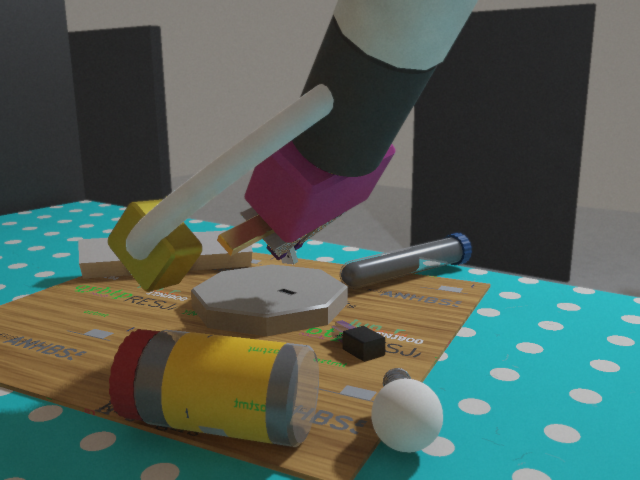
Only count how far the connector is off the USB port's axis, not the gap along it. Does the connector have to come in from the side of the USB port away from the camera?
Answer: No

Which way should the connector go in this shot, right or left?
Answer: It should go left.

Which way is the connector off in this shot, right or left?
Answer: It's off to the right.

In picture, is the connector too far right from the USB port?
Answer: Yes

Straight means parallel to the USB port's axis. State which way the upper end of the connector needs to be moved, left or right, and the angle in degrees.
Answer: Right, 14.8 degrees

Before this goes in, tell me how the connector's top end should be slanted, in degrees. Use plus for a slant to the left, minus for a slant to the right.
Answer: -14.8°
